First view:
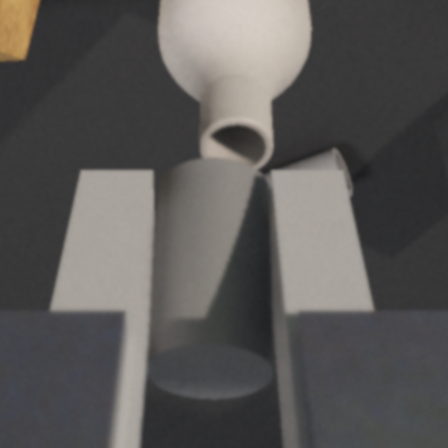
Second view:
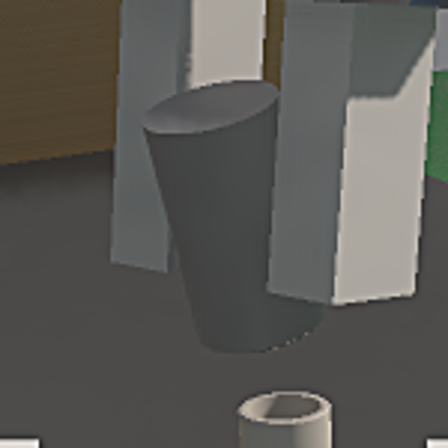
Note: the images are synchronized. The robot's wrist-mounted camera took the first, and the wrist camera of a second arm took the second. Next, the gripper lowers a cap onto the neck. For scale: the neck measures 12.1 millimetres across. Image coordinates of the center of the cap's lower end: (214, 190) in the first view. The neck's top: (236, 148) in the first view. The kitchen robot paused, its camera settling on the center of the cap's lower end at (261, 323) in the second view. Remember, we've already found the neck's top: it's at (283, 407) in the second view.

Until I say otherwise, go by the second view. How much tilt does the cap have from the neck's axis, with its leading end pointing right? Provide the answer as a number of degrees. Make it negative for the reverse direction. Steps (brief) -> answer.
Leading end at (261, 323)
30 mm back along its center line: (210, 109)
If it were straight, that would be at (247, 95)
The difference has a component of 36.8 px left
At about 8.07 px/mm, that's 36.8 / 8.07 = 4.6 mm
Its rear end leans asin(4.6 / 30) = 9° that way, so its leading end points right
Answer: 9
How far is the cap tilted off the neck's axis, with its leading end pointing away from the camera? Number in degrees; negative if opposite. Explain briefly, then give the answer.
If it were straight, the cap would be seen about 73° from end-on
It's seen about 65° from end-on
Its rear end leans 73 - 65 = 8° towards the camera, so its leading end points away from the camera
Answer: 8
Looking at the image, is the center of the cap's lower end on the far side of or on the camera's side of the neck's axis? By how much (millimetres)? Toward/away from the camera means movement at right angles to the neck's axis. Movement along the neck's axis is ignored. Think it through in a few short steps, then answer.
The second view: leading end at (261, 323), neck at (283, 407)
The first view: leading end at (214, 190), neck at (236, 148)
Let g be the gap along the axis, d the offset away from the second view's camera, and s the offset to the right in the second view
s ≈ -2.2 mm
In the second view it looks 11.2 mm out along the axis: 0.94 g + 0.34 d = 11.2
In the first view it looks 6.5 mm out along the axis: 0.64 g - 0.58 d - 0.5 s = 6.5
Solving: g = 10.9 mm, d = 2.7 mm
Answer: 2.7 mm to the far side
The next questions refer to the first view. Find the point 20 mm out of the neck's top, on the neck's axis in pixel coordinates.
(237, 234)
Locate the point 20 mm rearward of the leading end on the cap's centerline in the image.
(211, 305)
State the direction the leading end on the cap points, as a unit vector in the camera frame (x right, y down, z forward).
[0.02, -0.79, 0.61]
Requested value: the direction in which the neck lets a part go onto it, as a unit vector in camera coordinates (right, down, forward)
[0.01, -0.65, 0.76]
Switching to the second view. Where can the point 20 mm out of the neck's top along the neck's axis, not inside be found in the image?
(274, 260)
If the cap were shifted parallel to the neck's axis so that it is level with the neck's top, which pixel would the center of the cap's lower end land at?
(266, 401)
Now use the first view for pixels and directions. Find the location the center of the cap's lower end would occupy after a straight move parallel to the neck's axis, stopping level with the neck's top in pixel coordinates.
(214, 145)
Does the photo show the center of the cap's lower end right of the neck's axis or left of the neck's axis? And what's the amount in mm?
3.4 mm left
